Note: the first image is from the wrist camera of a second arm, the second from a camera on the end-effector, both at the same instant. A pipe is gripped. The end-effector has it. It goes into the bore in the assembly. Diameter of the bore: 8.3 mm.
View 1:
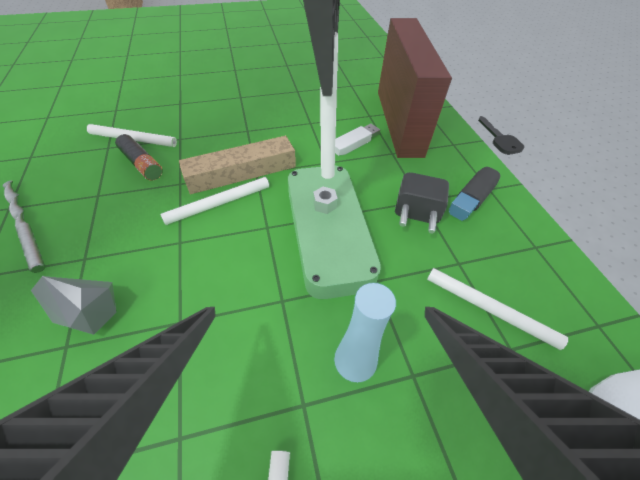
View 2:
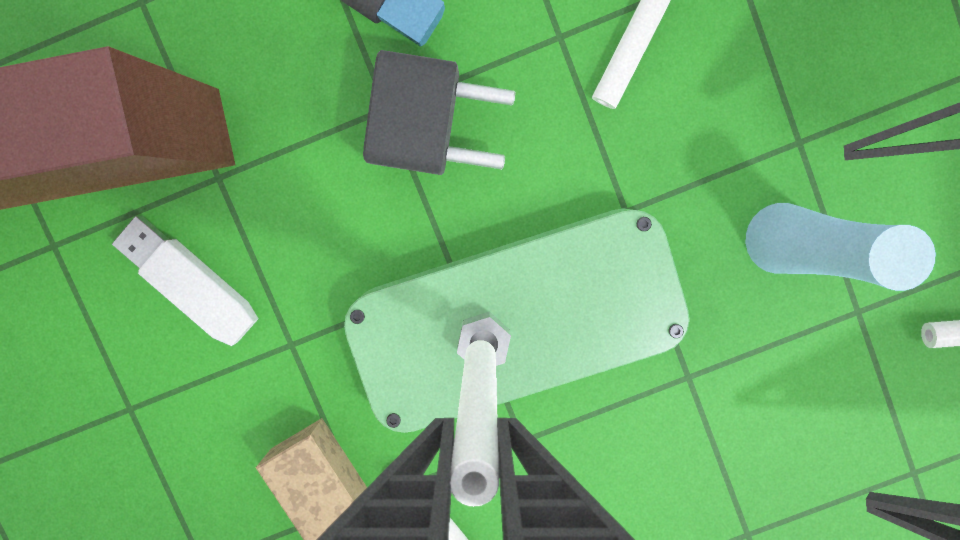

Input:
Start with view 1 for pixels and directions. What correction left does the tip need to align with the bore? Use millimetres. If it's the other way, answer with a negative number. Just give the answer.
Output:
0.8

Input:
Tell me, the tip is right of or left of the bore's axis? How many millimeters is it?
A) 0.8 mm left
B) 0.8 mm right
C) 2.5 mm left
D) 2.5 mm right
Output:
B

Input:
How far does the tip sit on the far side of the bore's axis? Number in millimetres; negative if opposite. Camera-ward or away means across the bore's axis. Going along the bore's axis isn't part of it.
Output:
0.9

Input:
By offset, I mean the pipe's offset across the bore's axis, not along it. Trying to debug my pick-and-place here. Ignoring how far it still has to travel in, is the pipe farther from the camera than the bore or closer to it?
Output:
Farther

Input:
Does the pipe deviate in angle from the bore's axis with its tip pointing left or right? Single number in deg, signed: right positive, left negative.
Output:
2.3

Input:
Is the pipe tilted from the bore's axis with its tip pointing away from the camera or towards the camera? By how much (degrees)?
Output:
towards, 1.0 deg

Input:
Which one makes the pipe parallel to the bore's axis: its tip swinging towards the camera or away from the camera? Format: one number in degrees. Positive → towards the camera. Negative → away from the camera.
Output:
-1.0
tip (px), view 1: (327, 174)
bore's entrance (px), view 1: (325, 195)
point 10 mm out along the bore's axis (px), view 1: (326, 183)
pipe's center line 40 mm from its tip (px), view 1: (328, 114)
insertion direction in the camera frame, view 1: [-0.03, 0.61, 0.79]
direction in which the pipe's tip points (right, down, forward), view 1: [0.01, 0.63, 0.78]
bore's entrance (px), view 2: (483, 344)
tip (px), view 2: (480, 355)
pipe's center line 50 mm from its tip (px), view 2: (477, 422)
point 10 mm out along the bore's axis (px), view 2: (484, 352)
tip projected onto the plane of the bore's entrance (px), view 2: (480, 341)
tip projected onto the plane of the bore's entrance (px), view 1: (326, 194)
